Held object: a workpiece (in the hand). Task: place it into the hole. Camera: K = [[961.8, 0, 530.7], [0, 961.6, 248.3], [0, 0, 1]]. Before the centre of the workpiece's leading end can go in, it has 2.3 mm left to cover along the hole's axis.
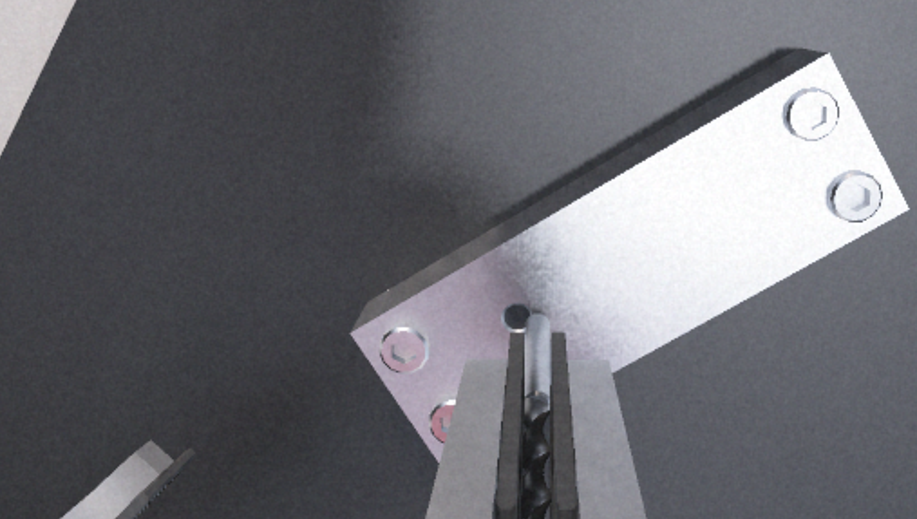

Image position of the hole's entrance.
(517, 318)
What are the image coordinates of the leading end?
(537, 323)
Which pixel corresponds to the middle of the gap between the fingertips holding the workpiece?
(536, 423)
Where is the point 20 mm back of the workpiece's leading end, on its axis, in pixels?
(537, 396)
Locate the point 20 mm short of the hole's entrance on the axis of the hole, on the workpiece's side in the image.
(513, 374)
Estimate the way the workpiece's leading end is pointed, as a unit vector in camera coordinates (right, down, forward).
[0.01, -0.34, 0.94]
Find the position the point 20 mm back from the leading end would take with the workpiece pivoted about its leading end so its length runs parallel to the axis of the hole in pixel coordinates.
(537, 381)
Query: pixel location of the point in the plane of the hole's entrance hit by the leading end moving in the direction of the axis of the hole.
(537, 318)
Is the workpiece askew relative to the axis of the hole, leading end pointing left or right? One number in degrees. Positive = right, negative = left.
-0.2
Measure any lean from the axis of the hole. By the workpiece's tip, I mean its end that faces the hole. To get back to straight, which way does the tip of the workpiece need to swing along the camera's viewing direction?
Away from the camera
